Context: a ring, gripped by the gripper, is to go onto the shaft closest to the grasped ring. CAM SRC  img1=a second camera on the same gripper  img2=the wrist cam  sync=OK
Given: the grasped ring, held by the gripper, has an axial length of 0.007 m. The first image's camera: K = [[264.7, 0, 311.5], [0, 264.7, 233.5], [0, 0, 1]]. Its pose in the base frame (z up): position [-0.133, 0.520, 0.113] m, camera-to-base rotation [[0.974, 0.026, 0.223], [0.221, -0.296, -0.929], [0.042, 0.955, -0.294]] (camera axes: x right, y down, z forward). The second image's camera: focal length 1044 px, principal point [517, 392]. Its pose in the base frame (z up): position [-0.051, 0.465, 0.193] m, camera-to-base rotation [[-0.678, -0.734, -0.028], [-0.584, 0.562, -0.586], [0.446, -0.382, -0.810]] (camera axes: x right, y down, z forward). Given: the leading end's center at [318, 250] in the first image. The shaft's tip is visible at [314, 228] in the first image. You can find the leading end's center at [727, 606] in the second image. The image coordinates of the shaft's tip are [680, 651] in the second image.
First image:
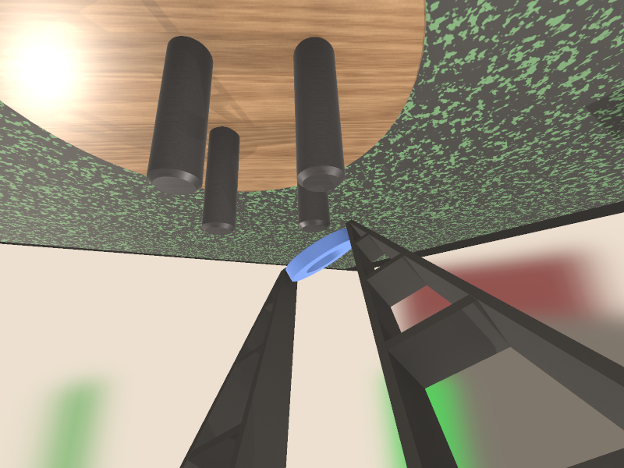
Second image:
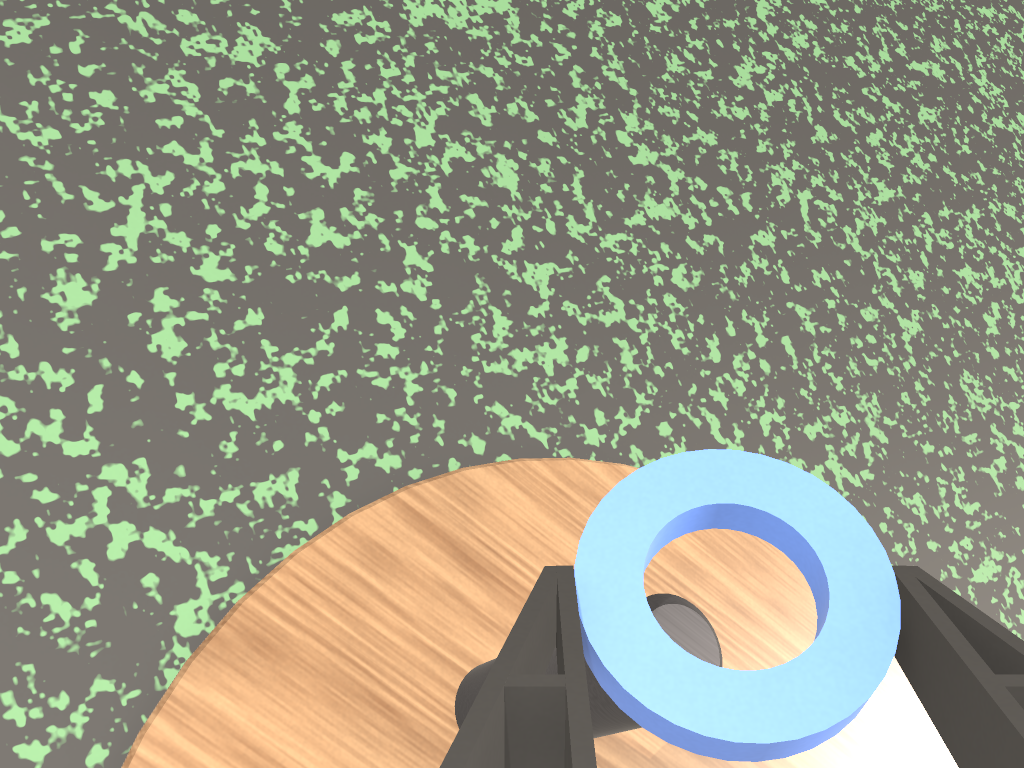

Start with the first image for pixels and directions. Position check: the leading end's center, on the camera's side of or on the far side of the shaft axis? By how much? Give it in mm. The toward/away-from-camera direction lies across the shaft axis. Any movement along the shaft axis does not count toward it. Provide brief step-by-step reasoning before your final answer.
The first image: leading end at [318, 250], shaft at [314, 228]
The second image: leading end at [727, 606], shaft at [680, 651]
Let g be the gap along the axis, d the offset away from the first image's camera, and s the offset to the right in the first image
s ≈ 1.8 mm
In the first image it looks 12.3 mm out along the axis: 0.95 g + 0.31 d = 12.3
In the second image it looks -3.9 mm across the axis (down is positive): -0.71 d - 0.71 s = -3.9
Solving: g = 11.7 mm, d = 3.7 mm
Answer: Far side, 3.7 mm

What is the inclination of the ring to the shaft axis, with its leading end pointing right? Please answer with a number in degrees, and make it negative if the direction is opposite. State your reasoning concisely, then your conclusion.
Leading end at [318, 250]
10 mm back along its center line: [328, 265]
If it were straight, that would be at [319, 268]
The difference has a component of 8.8 px right
At about 1.82 px/mm, that's 8.8 / 1.82 = 4.8 mm
Its rear end leans asin(4.8 / 10) = 29° that way, so its leading end points left
Answer: -29

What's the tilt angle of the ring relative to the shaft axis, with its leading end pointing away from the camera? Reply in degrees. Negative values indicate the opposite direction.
0
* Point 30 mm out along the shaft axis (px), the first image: [317, 282]
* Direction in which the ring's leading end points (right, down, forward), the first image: [-0.52, -0.81, 0.27]
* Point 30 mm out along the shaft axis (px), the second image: [821, 607]
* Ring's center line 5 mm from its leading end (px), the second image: [733, 589]
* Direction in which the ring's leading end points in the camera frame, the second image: [0.00, 0.61, 0.79]
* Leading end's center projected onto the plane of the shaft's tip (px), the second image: [678, 623]
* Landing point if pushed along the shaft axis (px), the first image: [317, 230]

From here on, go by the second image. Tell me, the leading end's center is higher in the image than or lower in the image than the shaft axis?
Higher

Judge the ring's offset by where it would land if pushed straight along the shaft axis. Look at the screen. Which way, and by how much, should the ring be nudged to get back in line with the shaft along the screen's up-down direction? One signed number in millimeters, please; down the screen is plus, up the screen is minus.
+3.9 mm

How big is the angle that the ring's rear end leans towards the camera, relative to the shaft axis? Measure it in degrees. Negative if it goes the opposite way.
+21
